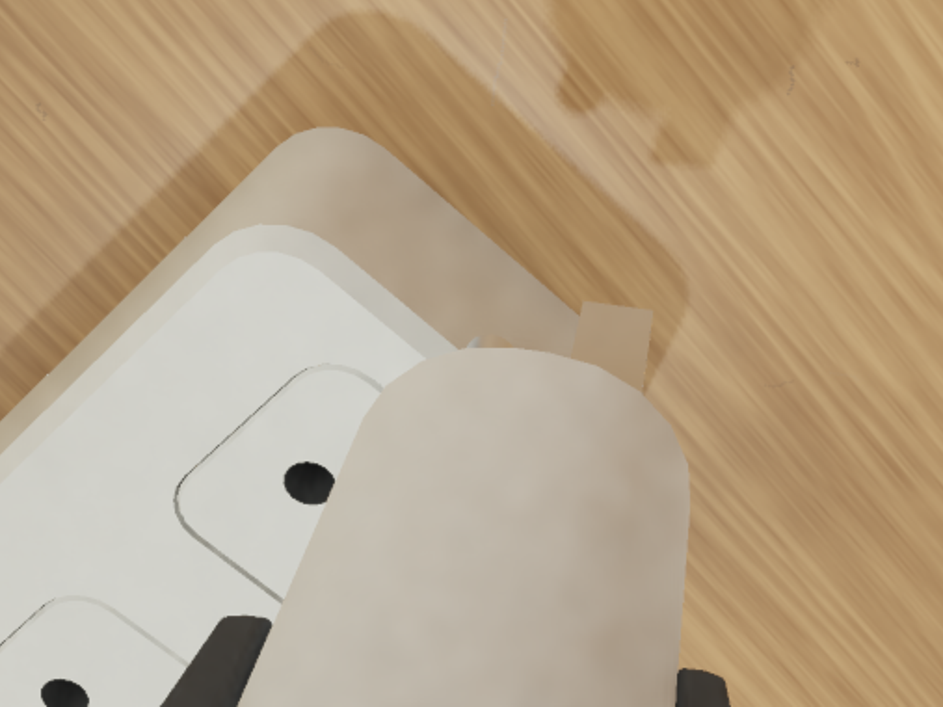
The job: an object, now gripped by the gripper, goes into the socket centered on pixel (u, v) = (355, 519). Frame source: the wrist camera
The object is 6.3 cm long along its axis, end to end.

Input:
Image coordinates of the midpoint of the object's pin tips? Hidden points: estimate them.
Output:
(555, 362)
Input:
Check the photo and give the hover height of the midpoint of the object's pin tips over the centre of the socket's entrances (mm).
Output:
1.6 mm
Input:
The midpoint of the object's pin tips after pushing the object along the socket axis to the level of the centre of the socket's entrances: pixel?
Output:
(557, 352)
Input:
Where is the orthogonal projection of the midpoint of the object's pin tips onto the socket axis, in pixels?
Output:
(351, 530)
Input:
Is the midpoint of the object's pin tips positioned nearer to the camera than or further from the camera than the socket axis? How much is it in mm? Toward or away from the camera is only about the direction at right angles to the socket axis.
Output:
nearer, 24.7 mm
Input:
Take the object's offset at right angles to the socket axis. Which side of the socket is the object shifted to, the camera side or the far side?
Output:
The camera side, 24.7 mm.
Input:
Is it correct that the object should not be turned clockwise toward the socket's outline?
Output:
No
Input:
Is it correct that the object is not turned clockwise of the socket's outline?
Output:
Yes
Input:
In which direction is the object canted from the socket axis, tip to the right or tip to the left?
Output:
right
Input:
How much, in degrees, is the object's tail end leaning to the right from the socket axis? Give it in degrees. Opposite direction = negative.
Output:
-2
